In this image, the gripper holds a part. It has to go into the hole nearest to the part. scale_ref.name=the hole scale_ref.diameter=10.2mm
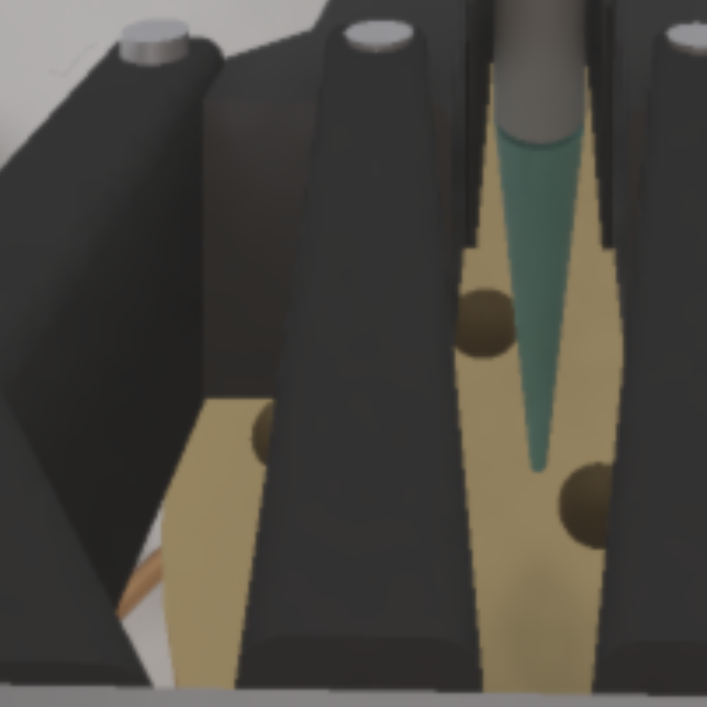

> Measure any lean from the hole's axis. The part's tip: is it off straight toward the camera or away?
Toward, by 9°.

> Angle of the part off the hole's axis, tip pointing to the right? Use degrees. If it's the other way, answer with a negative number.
-1

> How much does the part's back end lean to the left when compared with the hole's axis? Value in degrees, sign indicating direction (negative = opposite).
-1

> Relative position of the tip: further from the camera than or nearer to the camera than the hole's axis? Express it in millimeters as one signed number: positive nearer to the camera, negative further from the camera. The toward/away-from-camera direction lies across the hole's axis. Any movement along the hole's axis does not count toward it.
1.9

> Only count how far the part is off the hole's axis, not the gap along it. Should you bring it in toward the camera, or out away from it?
Out away from it
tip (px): (538, 464)
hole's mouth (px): (600, 505)
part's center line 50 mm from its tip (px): (539, 110)
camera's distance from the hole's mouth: 22.3 cm
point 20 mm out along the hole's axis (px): (601, 402)
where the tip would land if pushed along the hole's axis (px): (539, 520)
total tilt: 9 deg
